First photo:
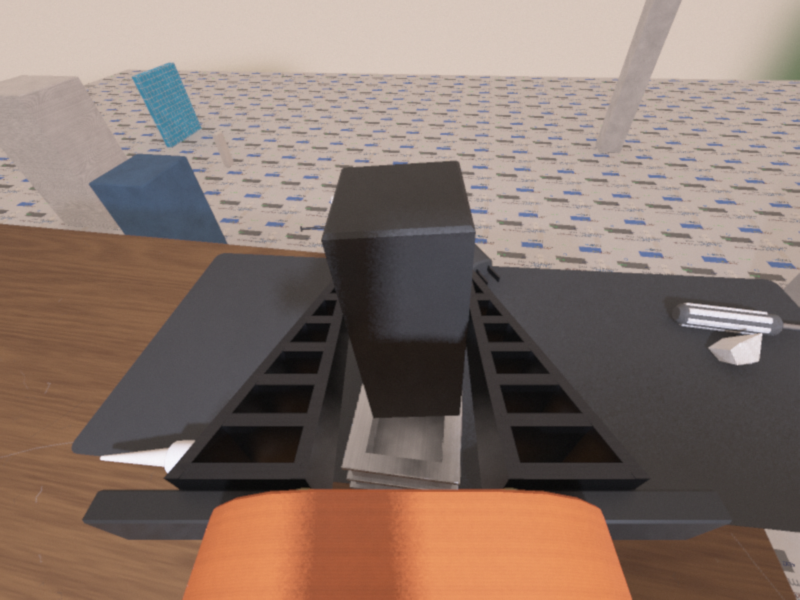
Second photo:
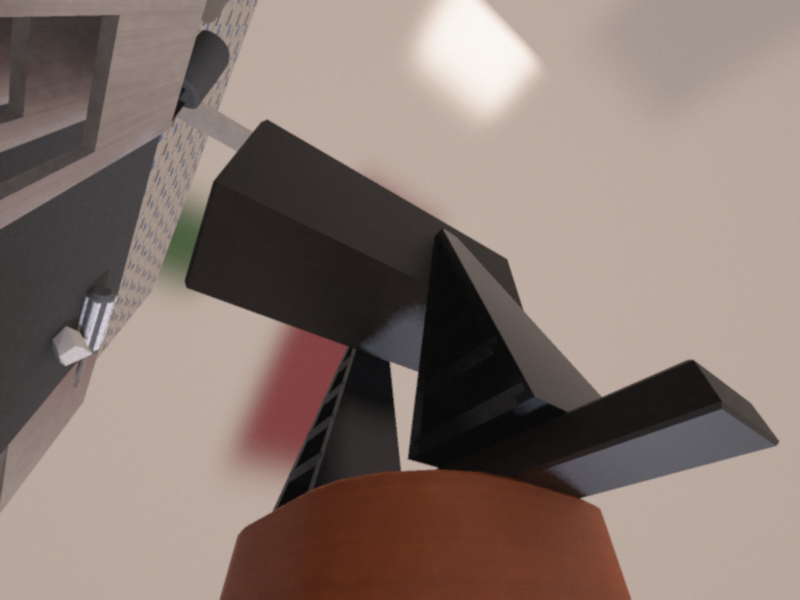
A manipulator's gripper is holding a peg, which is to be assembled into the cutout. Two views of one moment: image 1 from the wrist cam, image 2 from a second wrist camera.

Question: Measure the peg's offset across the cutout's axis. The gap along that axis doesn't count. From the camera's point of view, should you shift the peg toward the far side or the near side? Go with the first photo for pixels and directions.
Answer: The near side

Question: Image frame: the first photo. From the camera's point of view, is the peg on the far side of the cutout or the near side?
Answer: The far side

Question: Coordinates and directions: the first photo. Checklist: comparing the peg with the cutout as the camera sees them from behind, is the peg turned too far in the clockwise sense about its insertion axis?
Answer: No

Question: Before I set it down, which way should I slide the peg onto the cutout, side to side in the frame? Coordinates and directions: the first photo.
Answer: Left

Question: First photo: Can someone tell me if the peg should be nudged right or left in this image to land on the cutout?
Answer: It should be nudged left.

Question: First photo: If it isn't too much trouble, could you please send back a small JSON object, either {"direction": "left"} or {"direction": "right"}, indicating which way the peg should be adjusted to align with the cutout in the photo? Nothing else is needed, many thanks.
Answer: {"direction": "left"}

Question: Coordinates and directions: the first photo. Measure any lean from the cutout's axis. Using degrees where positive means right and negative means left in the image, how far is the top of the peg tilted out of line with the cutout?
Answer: -2°
